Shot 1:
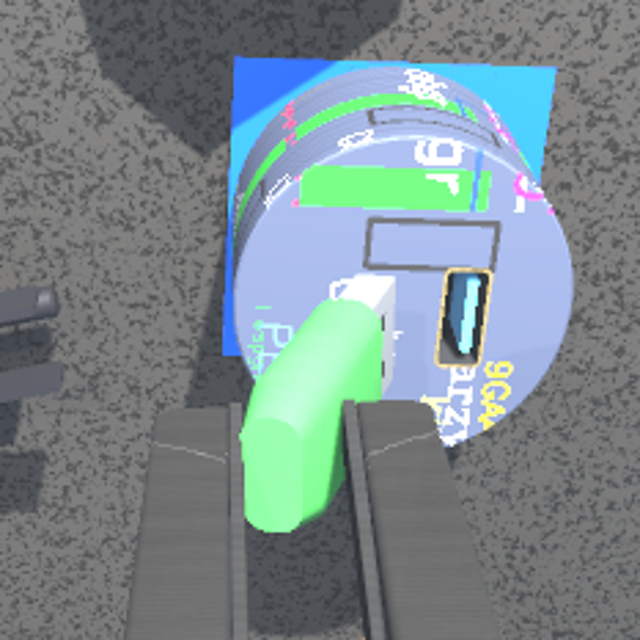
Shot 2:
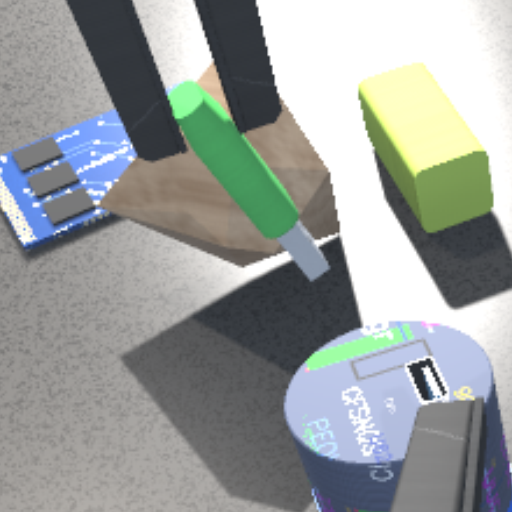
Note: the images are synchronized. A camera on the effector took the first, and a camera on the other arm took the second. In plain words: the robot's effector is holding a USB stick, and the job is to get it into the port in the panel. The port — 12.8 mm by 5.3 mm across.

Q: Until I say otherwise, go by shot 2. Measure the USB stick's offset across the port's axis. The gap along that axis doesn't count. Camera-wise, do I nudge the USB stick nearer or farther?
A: nearer
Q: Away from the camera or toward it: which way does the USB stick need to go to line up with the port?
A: toward
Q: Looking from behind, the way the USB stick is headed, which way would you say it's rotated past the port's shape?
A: Counterclockwise.
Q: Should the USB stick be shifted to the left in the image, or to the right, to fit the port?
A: It should be shifted to the right.
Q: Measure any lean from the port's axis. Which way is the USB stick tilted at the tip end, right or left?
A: Right
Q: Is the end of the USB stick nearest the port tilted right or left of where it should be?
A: right
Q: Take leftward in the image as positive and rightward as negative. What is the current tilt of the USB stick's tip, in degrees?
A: -19°
